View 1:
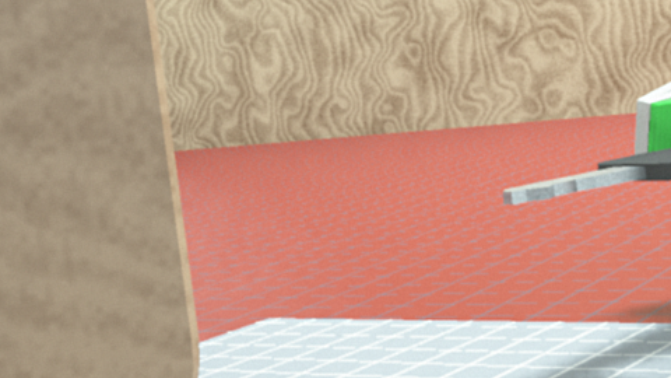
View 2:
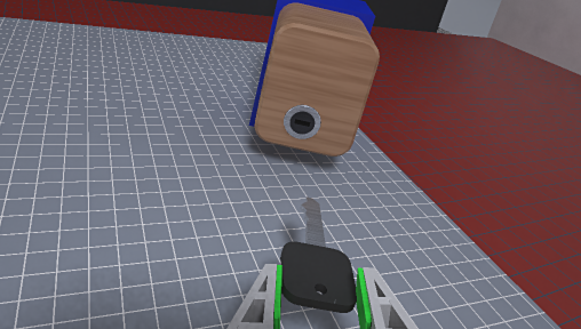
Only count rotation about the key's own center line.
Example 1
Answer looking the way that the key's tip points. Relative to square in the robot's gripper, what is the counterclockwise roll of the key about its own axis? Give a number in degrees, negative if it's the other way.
-13
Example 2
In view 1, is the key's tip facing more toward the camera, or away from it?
Toward
